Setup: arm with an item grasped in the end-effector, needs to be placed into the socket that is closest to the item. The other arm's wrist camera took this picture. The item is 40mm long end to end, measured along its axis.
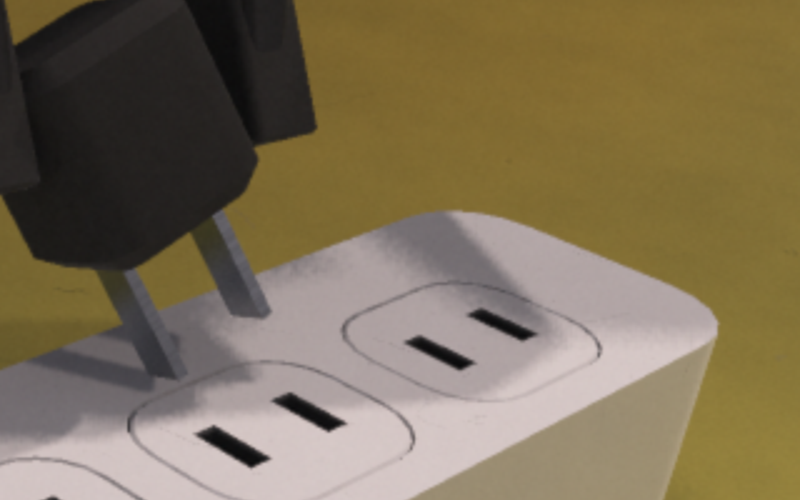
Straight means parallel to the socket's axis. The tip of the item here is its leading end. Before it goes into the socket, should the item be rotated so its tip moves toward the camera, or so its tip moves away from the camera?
It should be rotated so its tip moves away from the camera.

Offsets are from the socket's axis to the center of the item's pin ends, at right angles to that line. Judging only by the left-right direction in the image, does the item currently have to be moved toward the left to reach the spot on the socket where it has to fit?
No

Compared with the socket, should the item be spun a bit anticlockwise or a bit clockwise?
anticlockwise

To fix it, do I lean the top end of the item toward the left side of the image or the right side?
Right side

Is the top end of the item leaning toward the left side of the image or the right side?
Left side

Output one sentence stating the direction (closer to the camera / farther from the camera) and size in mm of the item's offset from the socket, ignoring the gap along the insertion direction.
The item is 10 mm farther from the camera.

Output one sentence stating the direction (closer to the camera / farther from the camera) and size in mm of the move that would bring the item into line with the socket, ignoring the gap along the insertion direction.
Move it 10 mm closer to the camera.
